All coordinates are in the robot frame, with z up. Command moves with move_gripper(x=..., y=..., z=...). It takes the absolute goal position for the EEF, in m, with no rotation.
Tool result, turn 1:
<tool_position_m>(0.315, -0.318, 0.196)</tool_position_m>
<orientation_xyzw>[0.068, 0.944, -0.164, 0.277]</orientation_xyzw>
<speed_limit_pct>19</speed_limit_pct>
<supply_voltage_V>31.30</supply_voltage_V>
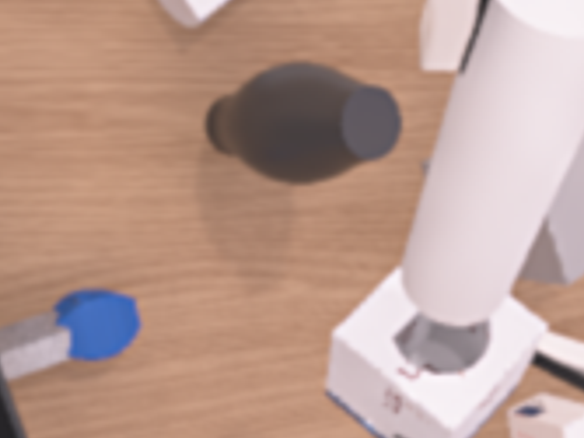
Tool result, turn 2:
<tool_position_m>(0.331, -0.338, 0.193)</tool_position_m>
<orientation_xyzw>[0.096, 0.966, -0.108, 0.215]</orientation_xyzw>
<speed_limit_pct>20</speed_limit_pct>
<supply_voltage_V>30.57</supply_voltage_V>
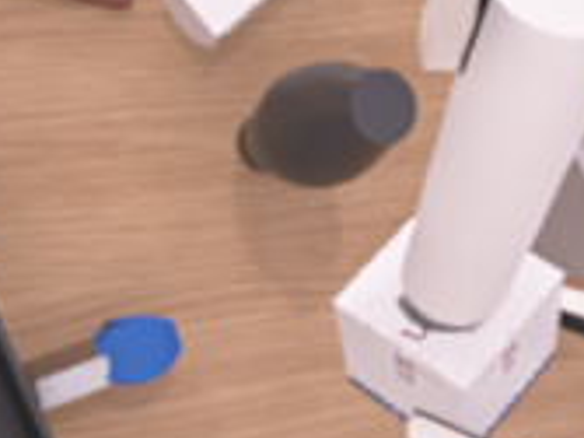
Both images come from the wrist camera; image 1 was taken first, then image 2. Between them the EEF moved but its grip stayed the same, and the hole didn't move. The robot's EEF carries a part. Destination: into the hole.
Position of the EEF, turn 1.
(0.315, -0.318, 0.196)
